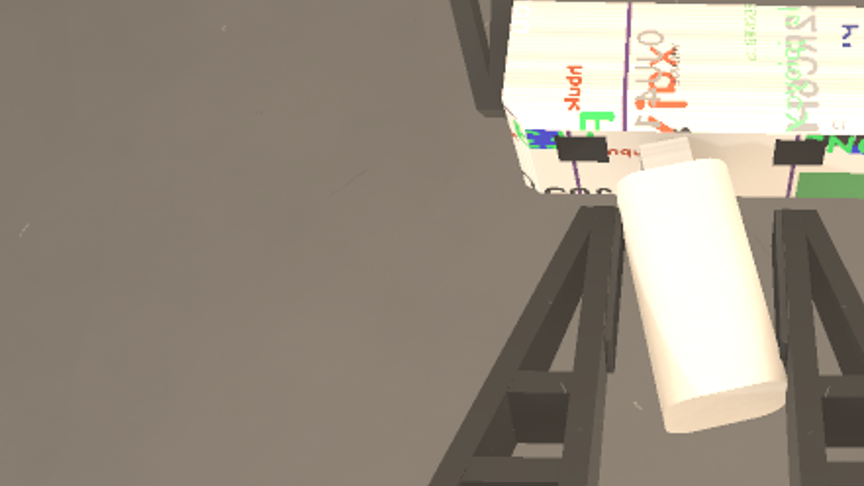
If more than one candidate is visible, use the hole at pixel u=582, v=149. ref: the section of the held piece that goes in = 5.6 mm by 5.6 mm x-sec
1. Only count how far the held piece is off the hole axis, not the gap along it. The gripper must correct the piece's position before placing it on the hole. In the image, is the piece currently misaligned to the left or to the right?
To the right

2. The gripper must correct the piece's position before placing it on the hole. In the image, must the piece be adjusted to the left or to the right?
To the left

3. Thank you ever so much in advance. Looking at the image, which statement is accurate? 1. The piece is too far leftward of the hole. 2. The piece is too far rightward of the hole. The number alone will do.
2

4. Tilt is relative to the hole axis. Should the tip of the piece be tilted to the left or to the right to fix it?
The tip should be tilted to the right.

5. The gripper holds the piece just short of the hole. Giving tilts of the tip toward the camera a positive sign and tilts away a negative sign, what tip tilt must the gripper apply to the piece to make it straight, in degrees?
+3°

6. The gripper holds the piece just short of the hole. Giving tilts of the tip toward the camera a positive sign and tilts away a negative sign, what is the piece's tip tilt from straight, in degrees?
-3°

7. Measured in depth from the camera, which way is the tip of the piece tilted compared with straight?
Away from the camera

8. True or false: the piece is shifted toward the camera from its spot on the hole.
True

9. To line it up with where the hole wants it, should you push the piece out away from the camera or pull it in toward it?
Push out

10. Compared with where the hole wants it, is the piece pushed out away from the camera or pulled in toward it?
Pulled in
